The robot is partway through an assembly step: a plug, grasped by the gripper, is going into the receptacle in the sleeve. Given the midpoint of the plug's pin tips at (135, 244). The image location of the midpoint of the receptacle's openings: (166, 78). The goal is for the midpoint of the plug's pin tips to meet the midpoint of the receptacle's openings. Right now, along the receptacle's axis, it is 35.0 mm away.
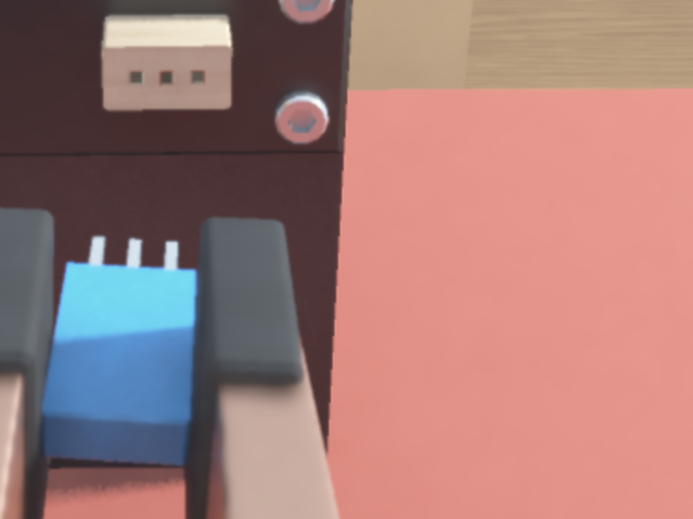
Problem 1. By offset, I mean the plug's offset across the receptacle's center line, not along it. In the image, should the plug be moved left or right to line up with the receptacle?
Right
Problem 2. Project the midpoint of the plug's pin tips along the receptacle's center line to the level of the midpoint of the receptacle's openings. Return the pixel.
(140, 101)
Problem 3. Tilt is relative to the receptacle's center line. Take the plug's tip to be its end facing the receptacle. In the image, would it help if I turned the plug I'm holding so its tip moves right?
No
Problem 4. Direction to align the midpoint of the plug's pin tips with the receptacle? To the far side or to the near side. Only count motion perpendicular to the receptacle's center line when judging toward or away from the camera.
near side
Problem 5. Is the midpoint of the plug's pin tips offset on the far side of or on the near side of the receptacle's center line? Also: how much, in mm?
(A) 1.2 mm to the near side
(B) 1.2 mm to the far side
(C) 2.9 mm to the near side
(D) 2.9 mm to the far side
D
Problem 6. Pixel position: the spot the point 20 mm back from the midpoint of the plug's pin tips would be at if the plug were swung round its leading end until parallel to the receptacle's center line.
(131, 357)
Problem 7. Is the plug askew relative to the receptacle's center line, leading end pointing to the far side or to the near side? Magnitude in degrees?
1.7° to the near side
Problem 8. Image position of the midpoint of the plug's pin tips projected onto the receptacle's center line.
(167, 217)
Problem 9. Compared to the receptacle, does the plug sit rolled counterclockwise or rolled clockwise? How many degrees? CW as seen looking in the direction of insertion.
3.4° clockwise
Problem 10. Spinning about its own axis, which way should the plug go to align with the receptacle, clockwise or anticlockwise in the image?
It should go anticlockwise.
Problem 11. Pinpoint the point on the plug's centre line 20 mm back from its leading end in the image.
(122, 362)
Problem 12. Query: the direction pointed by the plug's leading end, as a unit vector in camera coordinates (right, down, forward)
[0.05, -0.53, 0.85]
